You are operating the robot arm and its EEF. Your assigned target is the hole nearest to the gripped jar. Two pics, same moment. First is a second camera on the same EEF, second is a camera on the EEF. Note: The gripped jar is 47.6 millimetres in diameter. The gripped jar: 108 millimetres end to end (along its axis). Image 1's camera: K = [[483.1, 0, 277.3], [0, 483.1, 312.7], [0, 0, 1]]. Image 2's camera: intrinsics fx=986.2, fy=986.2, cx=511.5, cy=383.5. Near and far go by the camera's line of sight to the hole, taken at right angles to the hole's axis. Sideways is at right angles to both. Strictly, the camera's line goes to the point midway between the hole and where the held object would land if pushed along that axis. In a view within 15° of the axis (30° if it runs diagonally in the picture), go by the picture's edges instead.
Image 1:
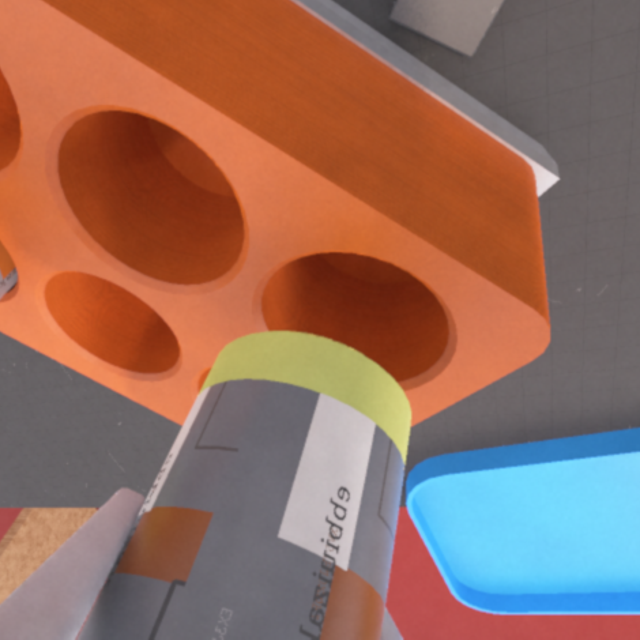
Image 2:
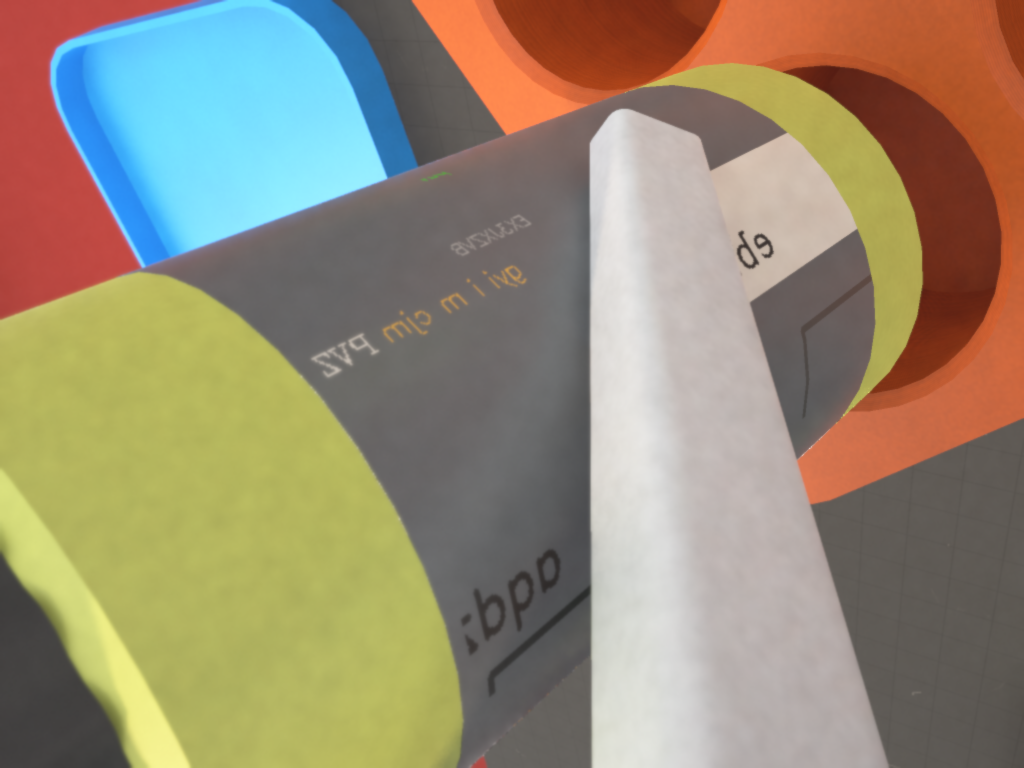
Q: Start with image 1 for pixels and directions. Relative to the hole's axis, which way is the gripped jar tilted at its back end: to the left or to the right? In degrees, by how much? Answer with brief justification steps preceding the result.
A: Leading end at [310, 393]
30 mm back along its center line: [271, 515]
If it were straight, that would be at [271, 515]
The difference has a component of 0.0 px to the left
At about 5.05 px/mm, that's 0.0 / 5.05 = 0.0 mm
Its back end leans asin(0.0 / 30) = 0° that way
Answer: 0 degrees
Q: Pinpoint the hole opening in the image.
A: [348, 331]
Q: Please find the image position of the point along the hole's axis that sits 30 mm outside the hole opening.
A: [320, 431]
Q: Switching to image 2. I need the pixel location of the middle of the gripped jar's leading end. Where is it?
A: [743, 250]
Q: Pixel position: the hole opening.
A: [816, 244]
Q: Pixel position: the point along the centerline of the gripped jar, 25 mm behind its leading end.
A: [630, 319]
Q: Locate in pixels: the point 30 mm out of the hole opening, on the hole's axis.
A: [703, 319]
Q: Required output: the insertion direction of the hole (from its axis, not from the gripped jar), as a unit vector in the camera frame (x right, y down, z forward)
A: [0.66, -0.40, 0.63]
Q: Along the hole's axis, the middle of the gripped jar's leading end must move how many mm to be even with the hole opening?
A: 19.7 mm
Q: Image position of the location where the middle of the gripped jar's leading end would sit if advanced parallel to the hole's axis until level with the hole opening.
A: [815, 206]
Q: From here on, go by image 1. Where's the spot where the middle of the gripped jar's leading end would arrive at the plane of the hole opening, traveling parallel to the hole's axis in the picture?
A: [328, 333]
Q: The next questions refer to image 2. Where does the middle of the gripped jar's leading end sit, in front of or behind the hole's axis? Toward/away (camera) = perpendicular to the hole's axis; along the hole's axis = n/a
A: in front
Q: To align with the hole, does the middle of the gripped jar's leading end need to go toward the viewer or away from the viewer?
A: away
